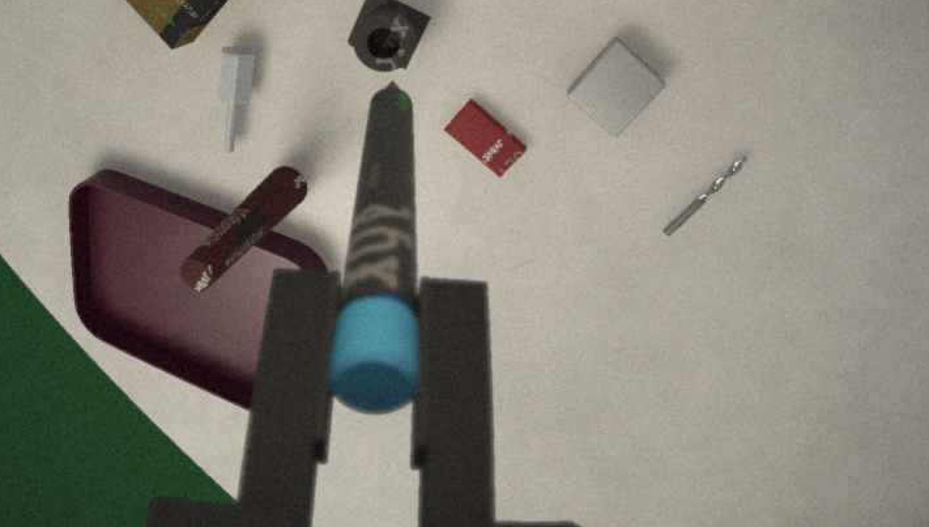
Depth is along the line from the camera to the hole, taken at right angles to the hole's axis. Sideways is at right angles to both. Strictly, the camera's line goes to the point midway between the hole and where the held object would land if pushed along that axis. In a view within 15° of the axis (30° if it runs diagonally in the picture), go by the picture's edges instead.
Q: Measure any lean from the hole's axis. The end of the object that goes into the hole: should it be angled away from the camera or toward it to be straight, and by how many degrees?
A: Toward the camera, 2°

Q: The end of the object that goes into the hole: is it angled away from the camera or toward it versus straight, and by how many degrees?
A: Away from the camera, 2°

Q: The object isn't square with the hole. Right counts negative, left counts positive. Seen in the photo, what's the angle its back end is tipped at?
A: -5°

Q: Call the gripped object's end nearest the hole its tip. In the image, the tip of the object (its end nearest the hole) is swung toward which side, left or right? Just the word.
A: left

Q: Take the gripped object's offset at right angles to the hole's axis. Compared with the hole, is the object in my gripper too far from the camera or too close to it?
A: It's too close to the camera.

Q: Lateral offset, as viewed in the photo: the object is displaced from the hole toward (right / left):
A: Right
